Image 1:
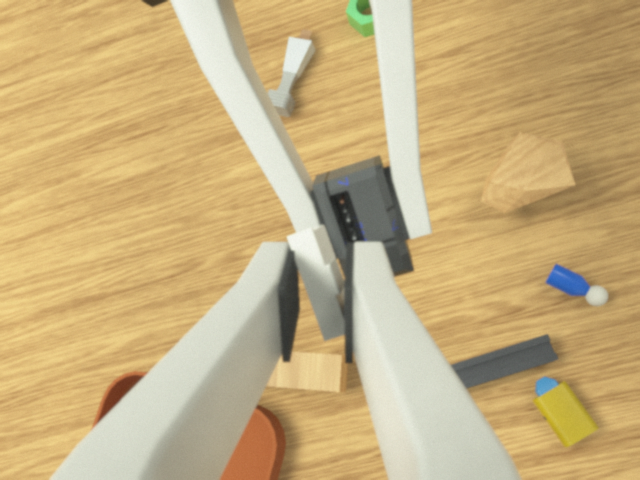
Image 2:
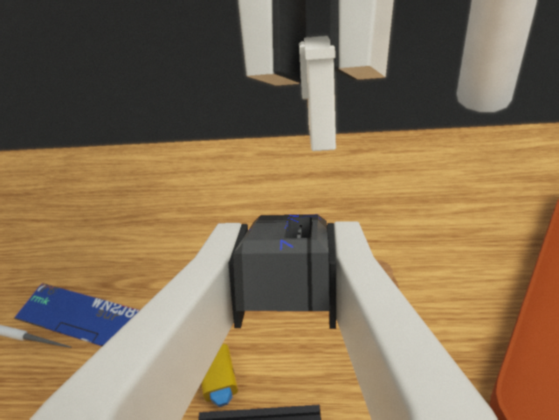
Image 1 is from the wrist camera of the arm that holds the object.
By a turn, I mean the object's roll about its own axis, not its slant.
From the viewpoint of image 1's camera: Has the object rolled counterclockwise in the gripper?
yes
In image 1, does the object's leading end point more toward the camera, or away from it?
away
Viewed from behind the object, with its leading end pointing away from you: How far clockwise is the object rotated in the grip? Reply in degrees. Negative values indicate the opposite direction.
-19
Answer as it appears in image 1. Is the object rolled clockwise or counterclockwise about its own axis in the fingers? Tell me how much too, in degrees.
counterclockwise, 19°
